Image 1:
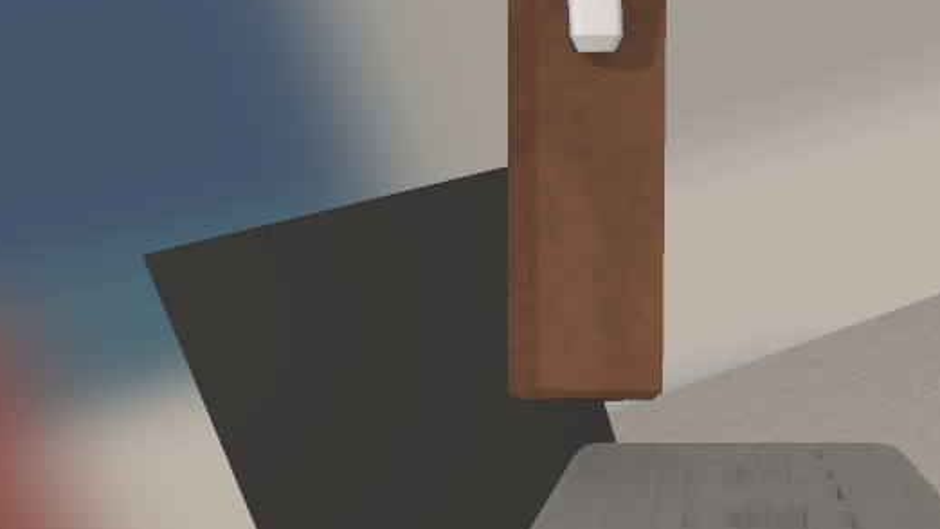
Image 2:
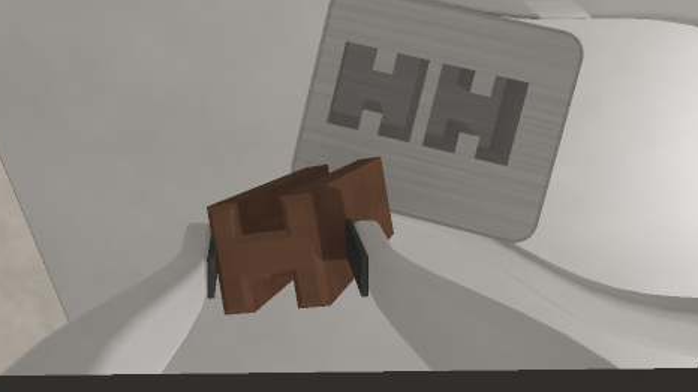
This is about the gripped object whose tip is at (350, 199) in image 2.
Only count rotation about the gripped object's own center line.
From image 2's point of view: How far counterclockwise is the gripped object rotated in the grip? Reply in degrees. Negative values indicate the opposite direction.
9
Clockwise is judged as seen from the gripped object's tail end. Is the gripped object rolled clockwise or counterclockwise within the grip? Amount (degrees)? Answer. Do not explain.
9 deg counterclockwise
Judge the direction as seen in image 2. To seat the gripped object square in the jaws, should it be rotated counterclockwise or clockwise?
clockwise
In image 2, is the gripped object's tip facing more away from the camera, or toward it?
away
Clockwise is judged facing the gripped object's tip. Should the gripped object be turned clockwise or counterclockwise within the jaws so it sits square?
counterclockwise
